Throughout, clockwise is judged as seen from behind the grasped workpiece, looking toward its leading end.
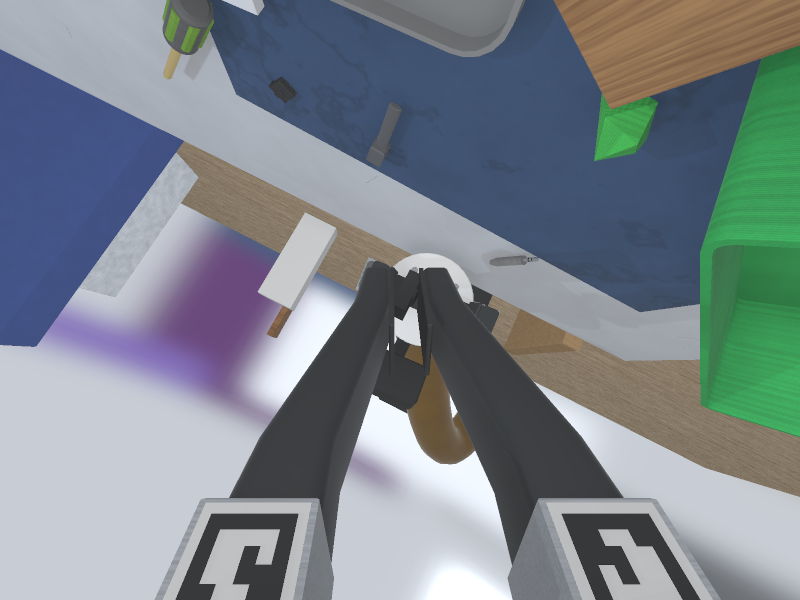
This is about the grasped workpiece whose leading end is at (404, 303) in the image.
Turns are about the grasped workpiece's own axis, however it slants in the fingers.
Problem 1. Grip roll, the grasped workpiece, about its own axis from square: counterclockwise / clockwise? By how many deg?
Clockwise, 26 degrees
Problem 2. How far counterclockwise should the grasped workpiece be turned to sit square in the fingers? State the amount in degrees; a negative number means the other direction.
26
